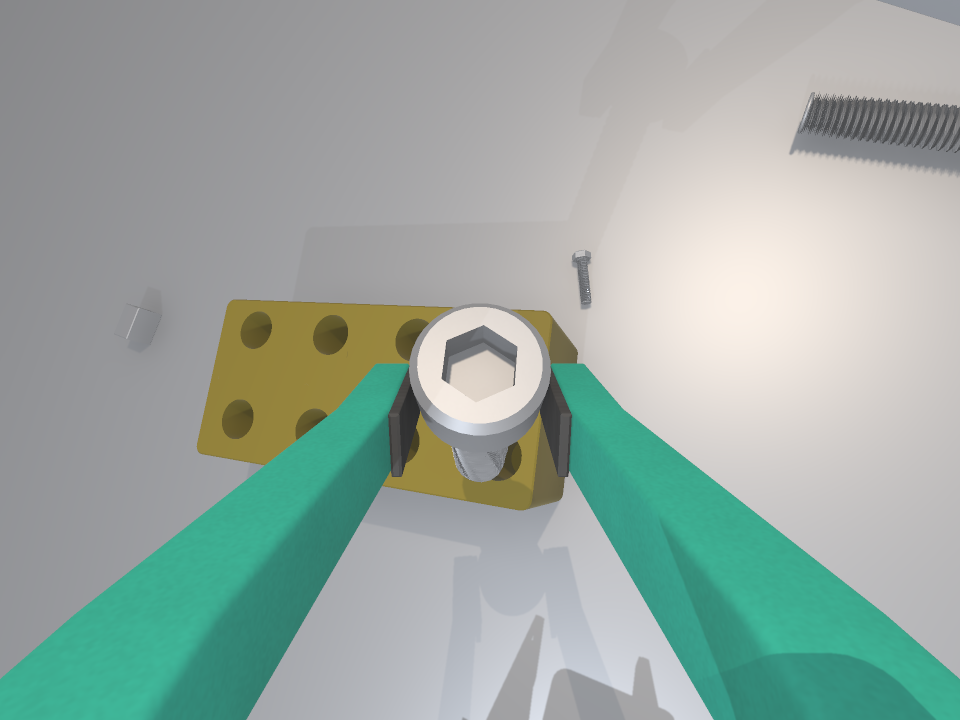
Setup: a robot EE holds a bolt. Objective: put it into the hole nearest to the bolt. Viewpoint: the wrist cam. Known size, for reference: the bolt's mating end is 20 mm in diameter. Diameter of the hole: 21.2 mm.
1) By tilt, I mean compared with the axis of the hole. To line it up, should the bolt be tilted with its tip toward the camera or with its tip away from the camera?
Tilt it 19° with its tip toward the camera.
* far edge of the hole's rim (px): (475, 453)
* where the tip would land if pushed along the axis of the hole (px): (497, 458)
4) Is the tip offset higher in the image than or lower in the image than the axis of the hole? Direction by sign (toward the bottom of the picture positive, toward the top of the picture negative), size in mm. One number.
1.3
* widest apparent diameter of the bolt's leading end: 46 px
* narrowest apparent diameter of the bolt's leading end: 46 px
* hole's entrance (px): (498, 455)
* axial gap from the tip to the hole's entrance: 22.2 mm
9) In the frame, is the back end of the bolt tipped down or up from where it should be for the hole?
up
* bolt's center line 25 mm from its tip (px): (479, 442)
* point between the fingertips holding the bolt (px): (480, 388)
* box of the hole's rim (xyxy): [475, 431, 521, 480]
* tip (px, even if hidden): (479, 457)
